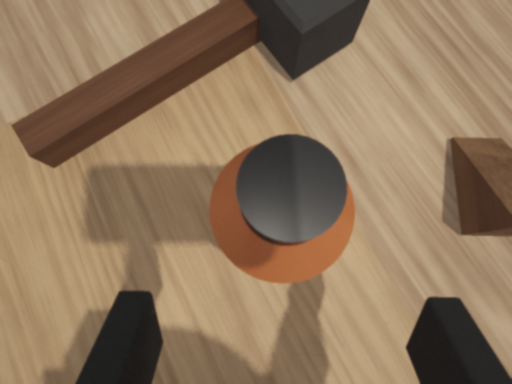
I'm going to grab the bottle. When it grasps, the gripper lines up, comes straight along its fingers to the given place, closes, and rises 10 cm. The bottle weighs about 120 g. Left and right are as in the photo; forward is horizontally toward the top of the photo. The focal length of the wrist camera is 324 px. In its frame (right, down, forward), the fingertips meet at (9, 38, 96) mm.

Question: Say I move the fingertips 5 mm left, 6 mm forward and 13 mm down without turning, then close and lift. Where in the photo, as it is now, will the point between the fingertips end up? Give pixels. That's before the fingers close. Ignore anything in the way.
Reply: (268, 294)

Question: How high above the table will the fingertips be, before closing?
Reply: 71 mm

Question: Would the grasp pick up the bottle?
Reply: No.

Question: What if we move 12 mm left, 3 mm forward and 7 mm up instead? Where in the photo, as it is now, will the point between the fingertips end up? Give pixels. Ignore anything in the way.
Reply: (244, 313)

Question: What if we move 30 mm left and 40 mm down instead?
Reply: (207, 304)

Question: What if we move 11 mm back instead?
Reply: (286, 362)
